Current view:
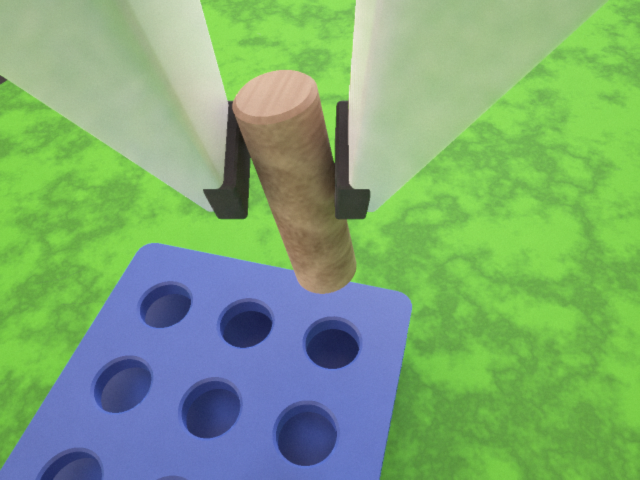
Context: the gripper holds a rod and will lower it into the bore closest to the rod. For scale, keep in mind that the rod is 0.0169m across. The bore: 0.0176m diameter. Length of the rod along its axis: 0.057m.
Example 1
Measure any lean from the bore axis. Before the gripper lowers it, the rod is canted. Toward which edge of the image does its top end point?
Left
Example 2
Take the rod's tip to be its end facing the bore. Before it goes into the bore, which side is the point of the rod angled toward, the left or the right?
It's angled toward the right.
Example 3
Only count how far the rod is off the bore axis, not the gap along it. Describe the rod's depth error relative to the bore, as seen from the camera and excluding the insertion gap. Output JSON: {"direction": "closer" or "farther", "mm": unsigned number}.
{"direction": "farther", "mm": 3.5}
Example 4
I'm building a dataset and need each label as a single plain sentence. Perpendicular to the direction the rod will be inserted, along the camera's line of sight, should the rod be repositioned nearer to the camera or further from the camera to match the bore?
It should be repositioned nearer to the camera.
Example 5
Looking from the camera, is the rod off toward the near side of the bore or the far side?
Far side
